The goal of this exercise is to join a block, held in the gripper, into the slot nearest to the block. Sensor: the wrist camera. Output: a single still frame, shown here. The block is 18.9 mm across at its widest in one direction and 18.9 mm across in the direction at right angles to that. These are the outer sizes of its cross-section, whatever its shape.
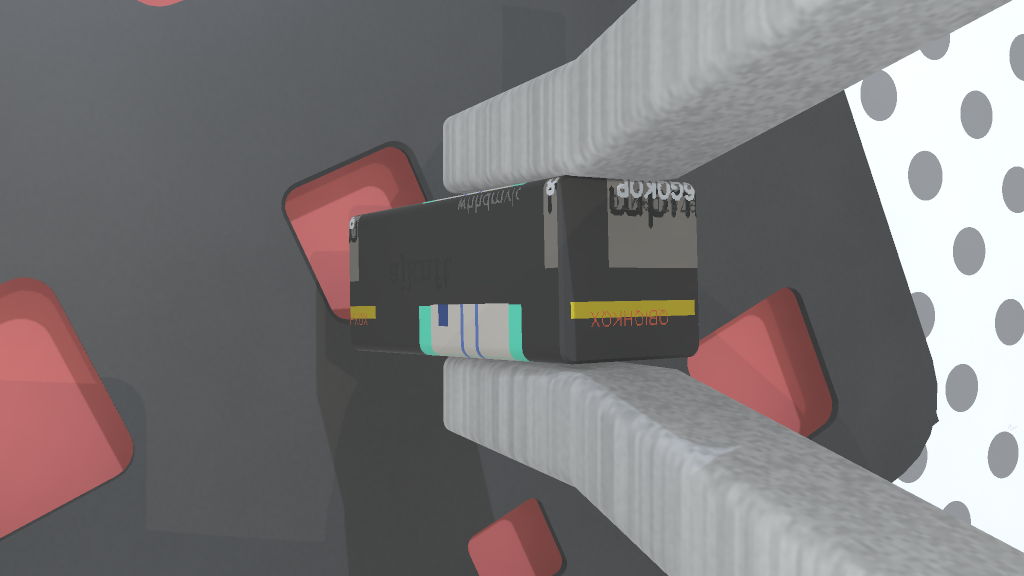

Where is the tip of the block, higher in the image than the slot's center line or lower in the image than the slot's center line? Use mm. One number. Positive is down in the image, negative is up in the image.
7.7
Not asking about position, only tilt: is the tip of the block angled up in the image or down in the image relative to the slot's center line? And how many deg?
Down, 2°
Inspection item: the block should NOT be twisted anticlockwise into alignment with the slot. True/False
False
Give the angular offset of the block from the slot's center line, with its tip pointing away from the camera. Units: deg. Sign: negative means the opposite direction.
-6
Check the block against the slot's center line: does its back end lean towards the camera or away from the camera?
Away
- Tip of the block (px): (409, 282)
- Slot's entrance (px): (372, 231)
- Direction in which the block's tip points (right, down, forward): [-0.55, 0.02, 0.83]
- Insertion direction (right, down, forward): [-0.46, -0.02, 0.89]
